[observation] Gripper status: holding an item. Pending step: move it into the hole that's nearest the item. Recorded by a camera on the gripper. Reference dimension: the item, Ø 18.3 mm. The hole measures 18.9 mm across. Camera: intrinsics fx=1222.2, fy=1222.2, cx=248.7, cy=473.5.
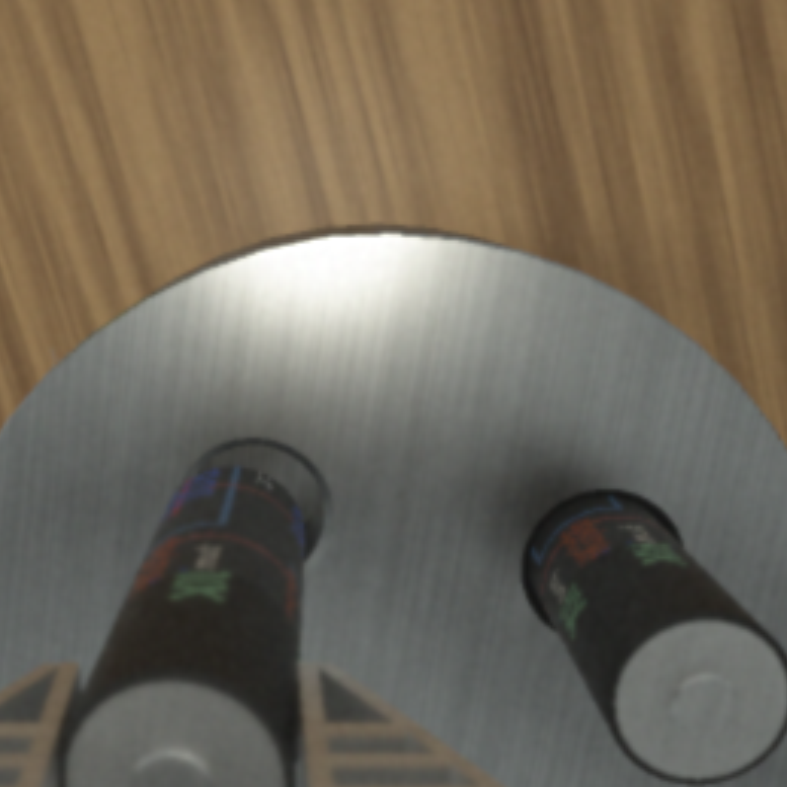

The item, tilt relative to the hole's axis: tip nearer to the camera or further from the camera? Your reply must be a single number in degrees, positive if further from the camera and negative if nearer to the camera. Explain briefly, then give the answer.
Tip at (233, 535)
50 mm back along its center line: (194, 700)
If it were straight, that would be at (193, 695)
The difference has a component of 5.1 px further from the camera
At about 10.67 px/mm, that's 5.1 / 10.67 = 0.5 mm
Its rear end leans asin(0.5 / 50) = 1° that way, so its tip points nearer to the camera
Final answer: -1
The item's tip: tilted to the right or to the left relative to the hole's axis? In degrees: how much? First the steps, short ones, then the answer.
Tip at (233, 535)
50 mm back along its center line: (194, 700)
If it were straight, that would be at (193, 695)
The difference has a component of 1.8 px to the right
At about 11.5 px/mm, that's 1.8 / 11.5 = 0.2 mm
Its rear end leans asin(0.2 / 50) = 0° that way
Final answer: 0 deg
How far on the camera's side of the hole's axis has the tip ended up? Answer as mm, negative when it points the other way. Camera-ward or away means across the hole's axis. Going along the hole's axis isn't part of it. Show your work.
Tip at (233, 535), hole at (253, 516)
Gap along the axis ≈ 7.0 mm
Pushed straight in, it lands at (236, 520)
Its miss has a component of 7.4 px further from the camera
Scale that way ≈ 7.29 px/mm
Offset = 7.4 / 7.29 = 1.0 mm
Final answer: -1.0
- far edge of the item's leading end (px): (218, 601)
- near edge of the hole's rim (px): (268, 449)
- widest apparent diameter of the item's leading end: 144 px
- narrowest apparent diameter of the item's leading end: 137 px
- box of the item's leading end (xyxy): [161, 465, 305, 603]
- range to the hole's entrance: 16.2 cm
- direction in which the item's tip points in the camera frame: [0.06, -0.24, 0.97]
